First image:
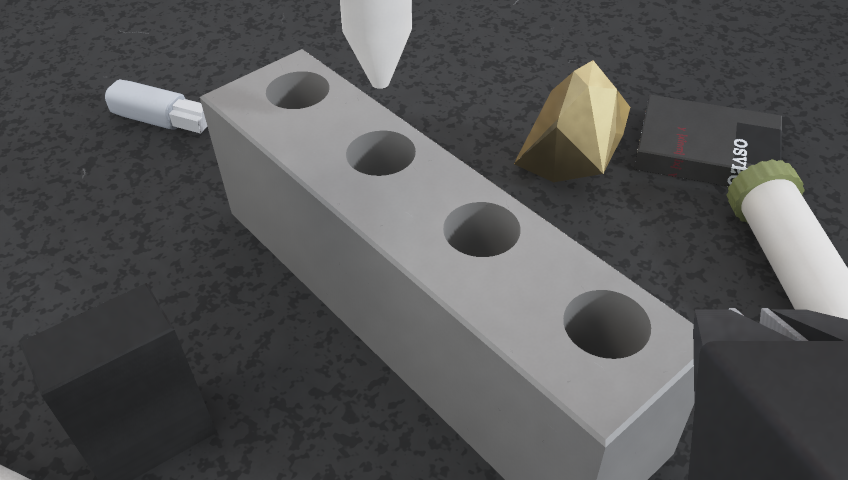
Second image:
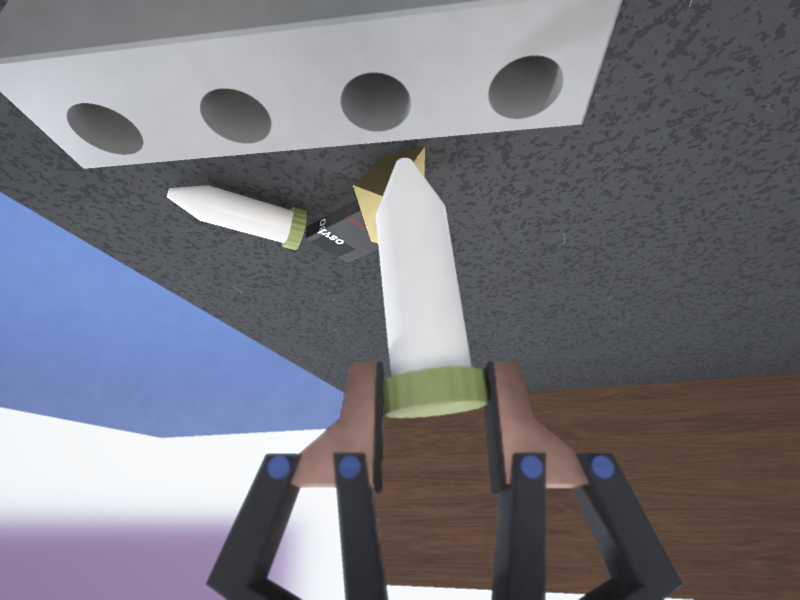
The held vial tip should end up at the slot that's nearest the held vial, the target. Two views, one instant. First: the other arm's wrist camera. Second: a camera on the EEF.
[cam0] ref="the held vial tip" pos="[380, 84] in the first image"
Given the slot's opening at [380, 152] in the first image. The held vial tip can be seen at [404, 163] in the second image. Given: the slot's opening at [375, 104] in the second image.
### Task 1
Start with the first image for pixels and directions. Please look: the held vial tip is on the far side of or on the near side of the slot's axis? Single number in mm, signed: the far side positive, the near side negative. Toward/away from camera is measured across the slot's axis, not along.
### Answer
11
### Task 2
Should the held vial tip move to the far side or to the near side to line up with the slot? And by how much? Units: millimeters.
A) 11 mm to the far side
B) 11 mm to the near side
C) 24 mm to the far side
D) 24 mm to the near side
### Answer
B
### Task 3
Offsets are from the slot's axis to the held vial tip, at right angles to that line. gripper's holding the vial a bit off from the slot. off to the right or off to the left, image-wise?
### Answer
to the right
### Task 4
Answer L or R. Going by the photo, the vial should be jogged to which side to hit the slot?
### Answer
L
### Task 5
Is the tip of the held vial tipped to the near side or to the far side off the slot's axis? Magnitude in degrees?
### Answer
7° to the near side
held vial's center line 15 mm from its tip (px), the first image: [377, 39]
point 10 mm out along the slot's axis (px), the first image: [378, 127]
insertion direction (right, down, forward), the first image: [0.02, 0.69, 0.72]
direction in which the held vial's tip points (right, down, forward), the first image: [0.02, 0.78, 0.63]
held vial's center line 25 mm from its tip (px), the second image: [413, 233]
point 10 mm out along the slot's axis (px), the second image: [375, 127]
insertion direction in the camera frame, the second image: [0.00, -0.90, 0.44]
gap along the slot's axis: 18 mm
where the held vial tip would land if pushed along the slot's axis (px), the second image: [403, 121]
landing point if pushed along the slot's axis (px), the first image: [383, 130]
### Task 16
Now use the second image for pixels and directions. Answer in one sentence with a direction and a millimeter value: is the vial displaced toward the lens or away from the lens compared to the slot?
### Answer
It is displaced 7 mm away from the lens.
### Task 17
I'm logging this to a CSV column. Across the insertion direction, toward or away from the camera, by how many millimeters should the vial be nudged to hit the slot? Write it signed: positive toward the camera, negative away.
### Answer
7
